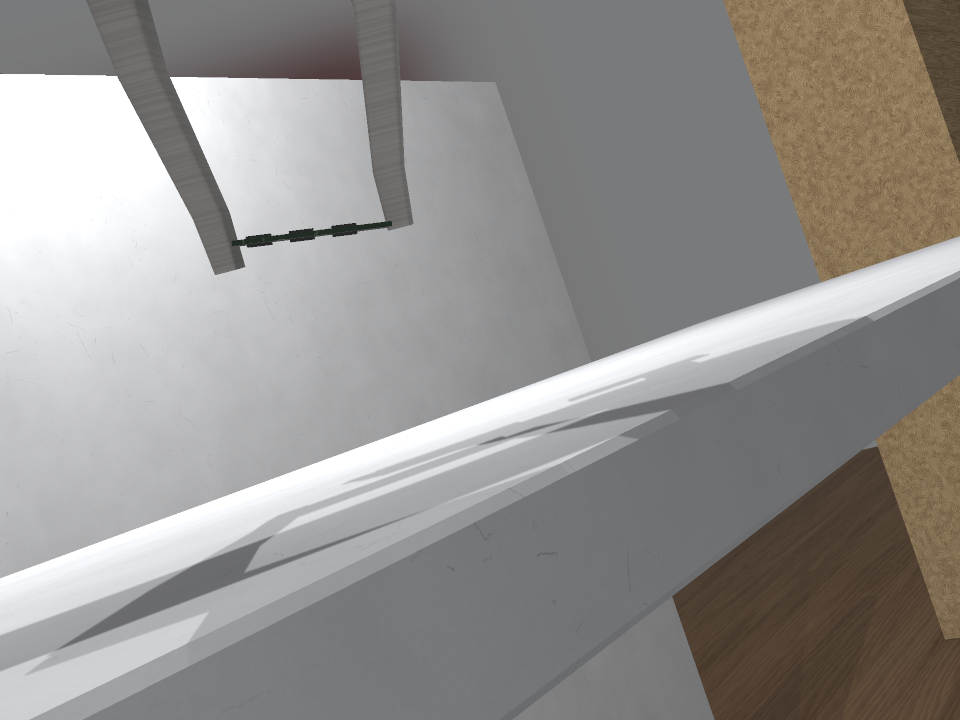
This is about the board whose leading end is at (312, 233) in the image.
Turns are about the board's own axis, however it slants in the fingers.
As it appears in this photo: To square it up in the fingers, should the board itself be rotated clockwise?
no
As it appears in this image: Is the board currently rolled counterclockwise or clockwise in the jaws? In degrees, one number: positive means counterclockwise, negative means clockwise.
-7.1
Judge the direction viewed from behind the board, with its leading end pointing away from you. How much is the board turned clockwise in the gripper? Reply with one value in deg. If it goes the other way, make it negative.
-7.1
